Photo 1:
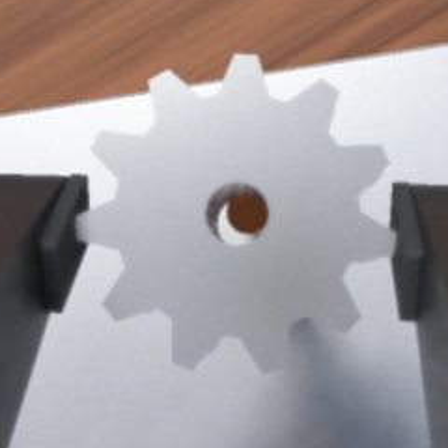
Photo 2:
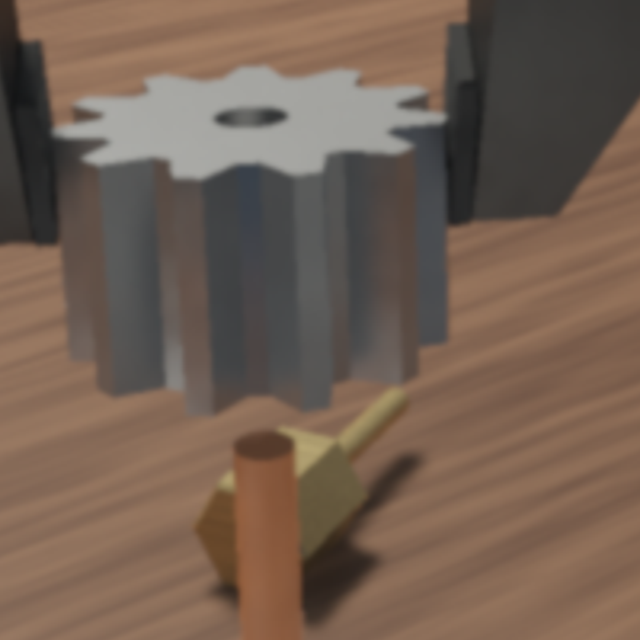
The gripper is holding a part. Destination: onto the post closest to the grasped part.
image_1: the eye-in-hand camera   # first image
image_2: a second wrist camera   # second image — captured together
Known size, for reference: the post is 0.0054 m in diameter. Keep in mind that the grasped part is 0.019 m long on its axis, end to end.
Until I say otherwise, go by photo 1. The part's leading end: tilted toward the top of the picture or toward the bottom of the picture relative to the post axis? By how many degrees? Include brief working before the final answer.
Leading end at (244, 223)
10 mm back along its center line: (241, 218)
If it were straight, that would be at (241, 223)
The difference has a component of 4.4 px toward the top of the picture
At about 9.4 px/mm, that's 4.4 / 9.4 = 0.5 mm
Its back end leans asin(0.5 / 10) = 3° that way, so its leading end points toward the bottom of the picture
Final answer: down, 3°

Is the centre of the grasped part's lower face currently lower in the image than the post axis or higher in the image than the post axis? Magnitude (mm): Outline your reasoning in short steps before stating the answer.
Leading end at (244, 223), post at (248, 212)
Gap along the axis ≈ 11.1 mm
Pushed straight on, it lands at (248, 224)
Its miss has a component of 11.7 px toward the bottom of the picture
Scale that way ≈ 8.03 px/mm
Offset = 11.7 / 8.03 = 1.5 mm
Final answer: lower, 1.5 mm
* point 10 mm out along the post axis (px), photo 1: (245, 211)
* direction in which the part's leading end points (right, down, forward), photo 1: [-0.01, 0.07, 1.00]
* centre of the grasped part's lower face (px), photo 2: (260, 336)
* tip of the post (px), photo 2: (264, 445)
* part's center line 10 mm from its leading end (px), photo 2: (255, 223)
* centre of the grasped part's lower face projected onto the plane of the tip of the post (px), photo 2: (265, 453)

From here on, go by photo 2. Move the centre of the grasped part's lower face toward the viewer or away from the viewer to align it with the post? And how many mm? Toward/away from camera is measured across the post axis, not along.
away, 1.5 mm

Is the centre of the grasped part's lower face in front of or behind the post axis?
in front
